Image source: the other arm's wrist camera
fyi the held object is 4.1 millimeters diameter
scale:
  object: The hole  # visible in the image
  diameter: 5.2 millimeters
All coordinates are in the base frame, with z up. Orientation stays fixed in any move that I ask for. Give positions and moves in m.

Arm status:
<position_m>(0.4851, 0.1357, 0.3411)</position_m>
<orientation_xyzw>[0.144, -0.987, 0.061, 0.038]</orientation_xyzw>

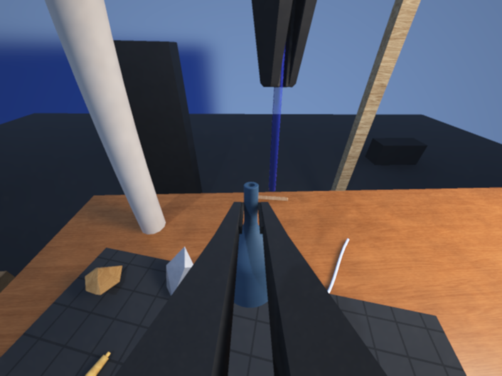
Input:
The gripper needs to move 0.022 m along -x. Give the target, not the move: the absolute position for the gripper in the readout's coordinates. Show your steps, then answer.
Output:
Now at (0.4851, 0.1357, 0.3411)
Move by (-0.0220, 0.0000, 0.0000)
x: 0.4851 - 0.0220 = 0.4631
y: 0.1357 + 0.0000 = 0.1357
z: 0.3411 + 0.0000 = 0.3411
Answer: (0.4631, 0.1357, 0.3411)
